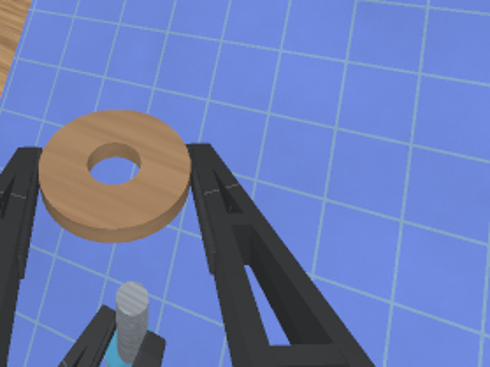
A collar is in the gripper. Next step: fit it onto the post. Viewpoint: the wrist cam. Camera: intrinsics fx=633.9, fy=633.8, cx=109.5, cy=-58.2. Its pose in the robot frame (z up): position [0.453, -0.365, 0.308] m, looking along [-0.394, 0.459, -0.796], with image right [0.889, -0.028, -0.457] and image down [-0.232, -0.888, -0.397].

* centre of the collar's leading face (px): (115, 177)
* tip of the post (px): (132, 297)
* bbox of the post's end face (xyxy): [115, 281, 148, 315]
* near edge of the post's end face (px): (132, 315)
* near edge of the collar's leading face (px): (114, 244)
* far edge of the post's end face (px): (131, 281)
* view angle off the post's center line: 26 degrees
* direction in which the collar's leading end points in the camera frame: [0.05, 0.88, 0.47]
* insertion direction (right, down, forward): [0.02, 0.82, 0.57]
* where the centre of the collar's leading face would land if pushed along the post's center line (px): (118, 308)
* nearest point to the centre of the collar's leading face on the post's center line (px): (132, 166)

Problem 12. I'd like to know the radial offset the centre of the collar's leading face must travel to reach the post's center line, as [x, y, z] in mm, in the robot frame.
[2.9, 2.2, -2.8]

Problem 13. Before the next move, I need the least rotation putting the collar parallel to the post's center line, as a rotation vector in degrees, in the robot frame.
[5, 2, -4]

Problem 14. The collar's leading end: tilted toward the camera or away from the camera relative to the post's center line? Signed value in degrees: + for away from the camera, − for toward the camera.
-6

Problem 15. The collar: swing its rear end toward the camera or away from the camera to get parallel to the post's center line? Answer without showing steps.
toward

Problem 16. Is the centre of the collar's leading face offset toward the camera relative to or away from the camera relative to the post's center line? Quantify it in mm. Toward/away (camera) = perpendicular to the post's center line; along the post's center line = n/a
toward, 2.6 mm
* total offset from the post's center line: 4.6 mm
